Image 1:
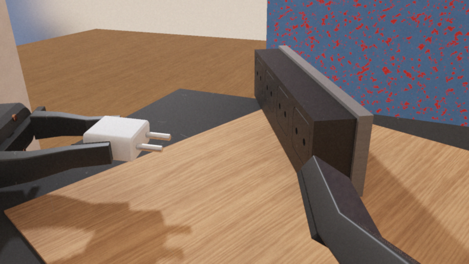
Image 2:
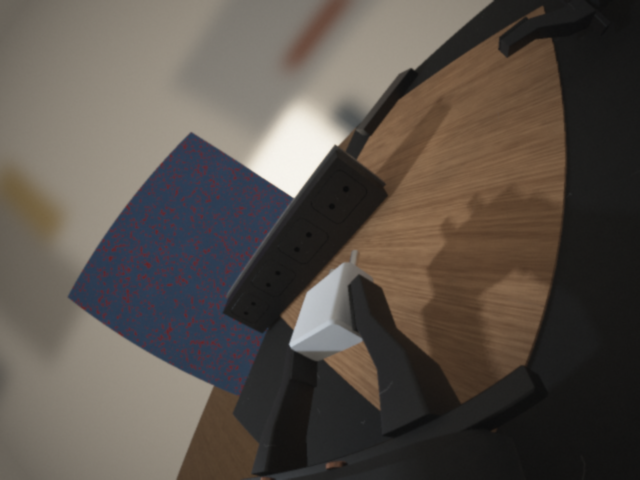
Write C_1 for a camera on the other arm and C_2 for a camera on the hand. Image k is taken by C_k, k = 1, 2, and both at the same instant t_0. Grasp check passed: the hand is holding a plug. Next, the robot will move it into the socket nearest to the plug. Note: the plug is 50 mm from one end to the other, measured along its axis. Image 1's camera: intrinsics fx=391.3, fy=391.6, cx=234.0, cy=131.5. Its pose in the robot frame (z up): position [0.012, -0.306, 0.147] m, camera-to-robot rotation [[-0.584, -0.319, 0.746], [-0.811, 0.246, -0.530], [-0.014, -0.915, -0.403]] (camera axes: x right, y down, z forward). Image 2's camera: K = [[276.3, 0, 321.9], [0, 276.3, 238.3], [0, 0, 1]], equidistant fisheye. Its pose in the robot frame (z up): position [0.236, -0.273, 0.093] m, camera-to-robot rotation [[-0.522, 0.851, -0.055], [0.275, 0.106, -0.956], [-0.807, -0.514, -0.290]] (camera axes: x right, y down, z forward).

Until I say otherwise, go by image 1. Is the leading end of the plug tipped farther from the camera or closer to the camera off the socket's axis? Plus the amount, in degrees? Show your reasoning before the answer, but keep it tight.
If it were straight, the plug would be seen about 94° from end-on
It's seen about 104° from end-on
Its back end leans 104 - 94 = 10° farther from the camera, so its leading end points closer to the camera
Final answer: closer, 10°

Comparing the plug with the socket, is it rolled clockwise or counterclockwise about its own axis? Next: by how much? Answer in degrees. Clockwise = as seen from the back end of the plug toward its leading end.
0°

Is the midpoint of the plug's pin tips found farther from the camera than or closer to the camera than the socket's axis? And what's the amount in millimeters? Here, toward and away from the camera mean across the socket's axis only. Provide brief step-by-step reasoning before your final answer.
Image 1: leading end at [166, 143], socket at [300, 136]
Image 2: leading end at [344, 262], socket at [338, 197]
Let g be the gap along the axis, d the offset away from image 1's camera, and s the offset downward in image 1
s ≈ -1.3 mm
In image 1 it looks 88.5 mm out along the axis: 0.96 g + 0.27 d = 88.5
In image 2 it looks 33.6 mm out along the axis: 0.37 g + 0.88 d + 0.3 s = 33.6
Solving: g = 92.2 mm, d = -0.2 mm
Final answer: closer, 0.2 mm
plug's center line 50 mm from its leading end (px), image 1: [95, 135]
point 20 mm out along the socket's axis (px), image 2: [340, 207]
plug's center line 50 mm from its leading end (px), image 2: [324, 344]
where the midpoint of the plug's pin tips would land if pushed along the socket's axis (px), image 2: [337, 197]
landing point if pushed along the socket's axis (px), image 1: [300, 134]

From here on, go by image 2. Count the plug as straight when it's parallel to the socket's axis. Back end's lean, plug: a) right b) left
b

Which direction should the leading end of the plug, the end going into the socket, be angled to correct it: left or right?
left
